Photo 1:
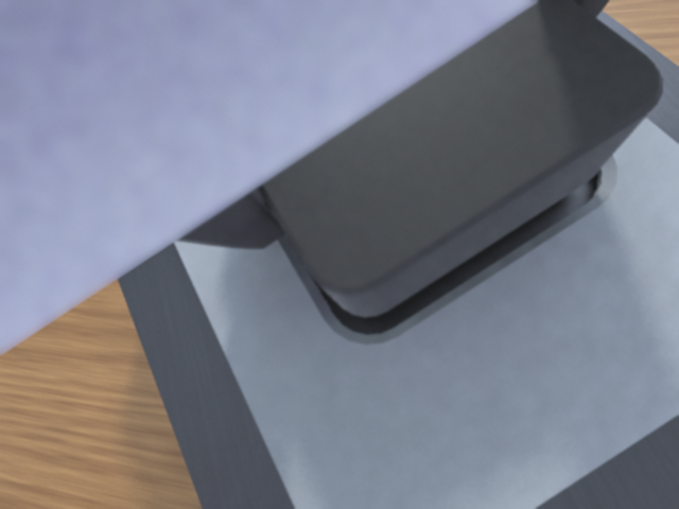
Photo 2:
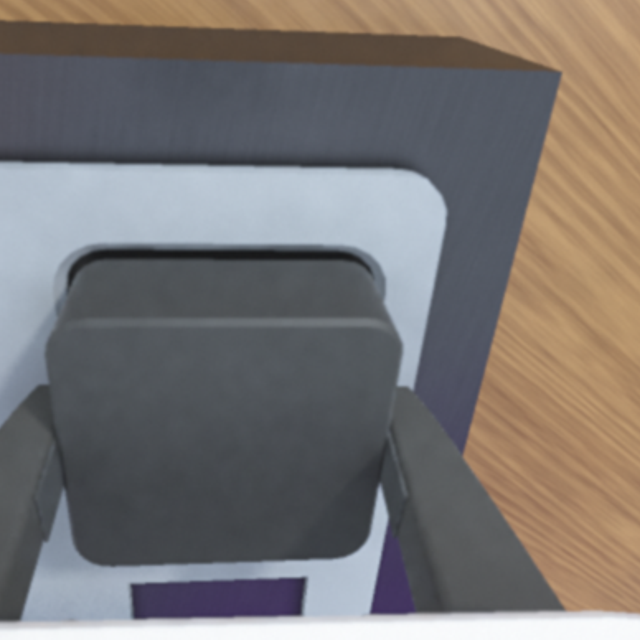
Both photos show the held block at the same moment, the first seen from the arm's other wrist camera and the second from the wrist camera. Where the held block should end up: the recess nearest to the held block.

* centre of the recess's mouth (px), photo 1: [399, 151]
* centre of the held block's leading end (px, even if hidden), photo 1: [399, 143]
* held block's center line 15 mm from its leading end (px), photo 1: [395, 96]
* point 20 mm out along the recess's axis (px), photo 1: [395, 87]
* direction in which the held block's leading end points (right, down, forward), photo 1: [0.19, 0.31, 0.93]
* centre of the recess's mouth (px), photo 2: [221, 381]
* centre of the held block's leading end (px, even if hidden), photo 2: [225, 380]
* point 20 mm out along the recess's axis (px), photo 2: [222, 450]
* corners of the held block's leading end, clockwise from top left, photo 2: [74, 261], [373, 263], [343, 474], [99, 480]
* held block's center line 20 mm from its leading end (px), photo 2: [226, 450]
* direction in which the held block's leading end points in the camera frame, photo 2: [-0.07, -0.44, 0.89]
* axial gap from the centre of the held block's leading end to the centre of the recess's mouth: 1.2 mm
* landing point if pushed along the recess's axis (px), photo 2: [225, 376]
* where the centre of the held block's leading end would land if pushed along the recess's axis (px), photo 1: [399, 146]

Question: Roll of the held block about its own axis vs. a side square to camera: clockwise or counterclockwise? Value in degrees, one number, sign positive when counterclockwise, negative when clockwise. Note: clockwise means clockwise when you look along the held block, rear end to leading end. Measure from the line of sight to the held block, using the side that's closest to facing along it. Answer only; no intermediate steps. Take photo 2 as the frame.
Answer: -1.4

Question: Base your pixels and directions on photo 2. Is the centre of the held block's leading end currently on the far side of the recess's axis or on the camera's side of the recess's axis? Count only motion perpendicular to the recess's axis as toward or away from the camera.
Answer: camera's side

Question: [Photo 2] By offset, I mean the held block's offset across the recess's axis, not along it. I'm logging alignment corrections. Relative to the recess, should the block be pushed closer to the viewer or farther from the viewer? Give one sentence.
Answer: It should be pushed farther from the viewer.

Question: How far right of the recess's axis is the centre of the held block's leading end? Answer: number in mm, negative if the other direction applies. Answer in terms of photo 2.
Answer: 0.7

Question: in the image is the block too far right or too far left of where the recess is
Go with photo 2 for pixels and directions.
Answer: too far right

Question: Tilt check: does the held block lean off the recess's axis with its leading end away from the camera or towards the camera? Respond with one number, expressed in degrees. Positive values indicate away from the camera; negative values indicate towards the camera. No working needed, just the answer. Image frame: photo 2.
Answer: 0.0
